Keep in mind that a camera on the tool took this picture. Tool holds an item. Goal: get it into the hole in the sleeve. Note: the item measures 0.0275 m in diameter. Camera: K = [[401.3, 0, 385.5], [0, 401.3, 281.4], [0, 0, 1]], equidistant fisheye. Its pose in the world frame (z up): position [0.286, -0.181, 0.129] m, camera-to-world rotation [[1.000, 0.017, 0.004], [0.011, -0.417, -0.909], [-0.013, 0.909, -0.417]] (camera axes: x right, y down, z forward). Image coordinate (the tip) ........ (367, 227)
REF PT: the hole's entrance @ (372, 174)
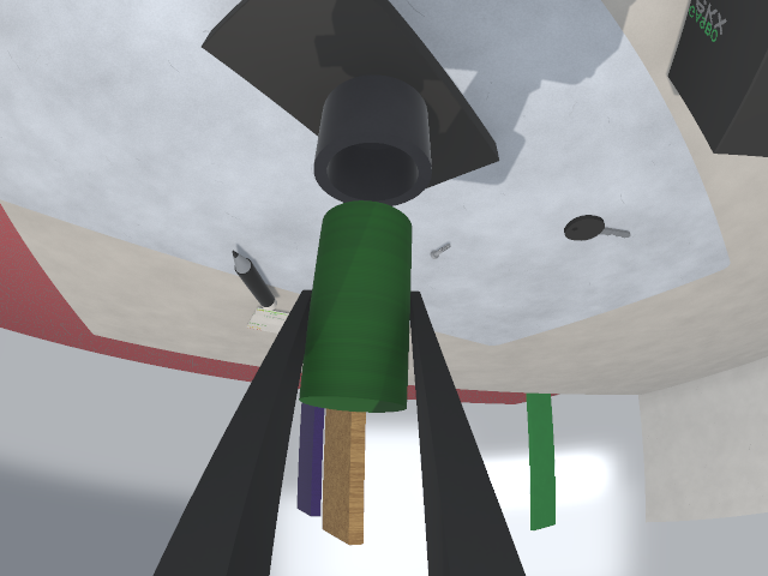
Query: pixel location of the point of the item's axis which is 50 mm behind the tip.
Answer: (353, 393)
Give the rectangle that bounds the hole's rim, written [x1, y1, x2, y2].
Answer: [327, 142, 418, 200]
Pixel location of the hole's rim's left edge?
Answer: (327, 172)
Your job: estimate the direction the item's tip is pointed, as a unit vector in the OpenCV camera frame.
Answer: [0.05, -0.90, 0.43]
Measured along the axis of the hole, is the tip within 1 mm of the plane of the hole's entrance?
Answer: no
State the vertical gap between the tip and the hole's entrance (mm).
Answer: 21.8 mm
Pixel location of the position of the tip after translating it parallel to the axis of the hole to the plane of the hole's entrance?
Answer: (369, 173)
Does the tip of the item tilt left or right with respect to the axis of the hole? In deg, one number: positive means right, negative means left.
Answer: +2
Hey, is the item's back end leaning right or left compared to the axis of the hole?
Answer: left
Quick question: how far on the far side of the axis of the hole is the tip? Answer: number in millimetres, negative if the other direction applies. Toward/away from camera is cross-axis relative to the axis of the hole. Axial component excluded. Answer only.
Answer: -0.5
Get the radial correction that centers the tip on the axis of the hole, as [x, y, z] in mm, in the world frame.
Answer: [1.0, -0.6, 0.0]
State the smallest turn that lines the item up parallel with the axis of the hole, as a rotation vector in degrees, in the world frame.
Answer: [1, 2, 0]
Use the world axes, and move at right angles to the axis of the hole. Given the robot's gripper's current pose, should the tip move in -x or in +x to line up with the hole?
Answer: +x
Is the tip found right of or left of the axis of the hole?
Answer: left
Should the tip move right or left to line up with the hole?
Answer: right
